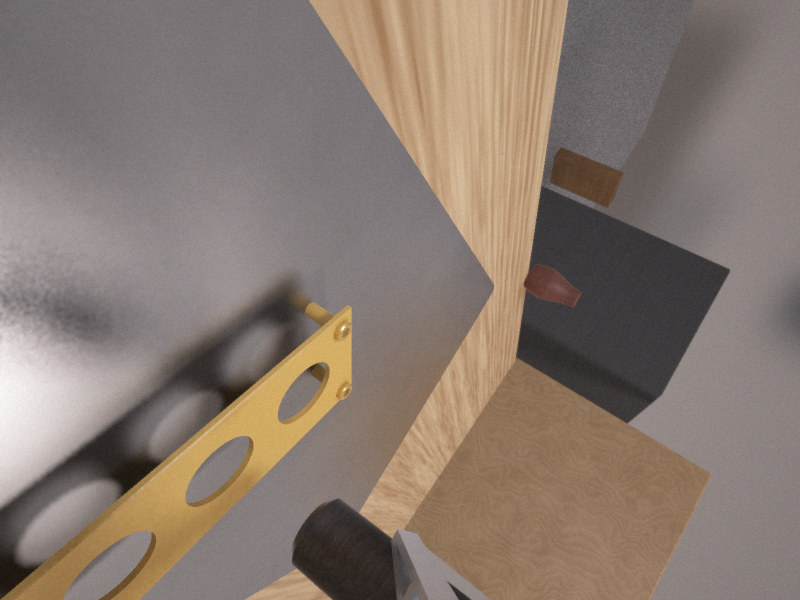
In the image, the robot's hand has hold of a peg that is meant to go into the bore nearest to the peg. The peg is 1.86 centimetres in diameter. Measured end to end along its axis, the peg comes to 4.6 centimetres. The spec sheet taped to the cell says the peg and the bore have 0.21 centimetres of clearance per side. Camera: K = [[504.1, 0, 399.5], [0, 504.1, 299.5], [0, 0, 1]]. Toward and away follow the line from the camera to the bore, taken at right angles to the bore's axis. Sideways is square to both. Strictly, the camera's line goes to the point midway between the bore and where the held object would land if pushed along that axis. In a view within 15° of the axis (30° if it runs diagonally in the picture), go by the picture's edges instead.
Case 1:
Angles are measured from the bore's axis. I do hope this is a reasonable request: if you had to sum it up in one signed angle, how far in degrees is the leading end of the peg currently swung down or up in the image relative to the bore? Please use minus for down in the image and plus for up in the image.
-1.7°

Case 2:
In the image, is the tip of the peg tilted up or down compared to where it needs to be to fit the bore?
down

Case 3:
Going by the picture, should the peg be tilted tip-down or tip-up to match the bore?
tip-up

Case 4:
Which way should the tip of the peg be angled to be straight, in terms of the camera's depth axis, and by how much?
Toward the camera, 3.4°

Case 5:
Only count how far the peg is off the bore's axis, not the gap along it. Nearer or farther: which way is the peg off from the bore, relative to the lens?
Nearer

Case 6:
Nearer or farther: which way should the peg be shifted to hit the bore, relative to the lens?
Farther

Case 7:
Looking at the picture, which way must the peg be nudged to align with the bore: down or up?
Down
